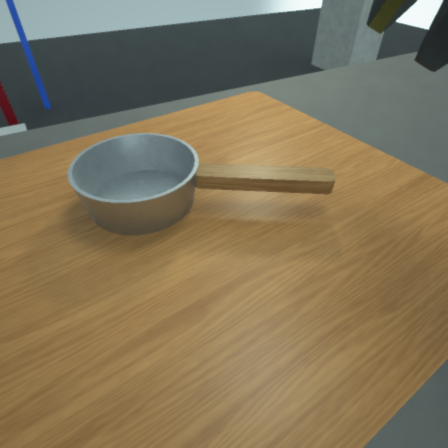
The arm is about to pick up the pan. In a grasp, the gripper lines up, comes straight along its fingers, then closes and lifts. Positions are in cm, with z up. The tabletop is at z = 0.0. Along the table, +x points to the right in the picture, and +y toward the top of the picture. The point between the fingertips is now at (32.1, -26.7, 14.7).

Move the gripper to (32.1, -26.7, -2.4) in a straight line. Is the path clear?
No.
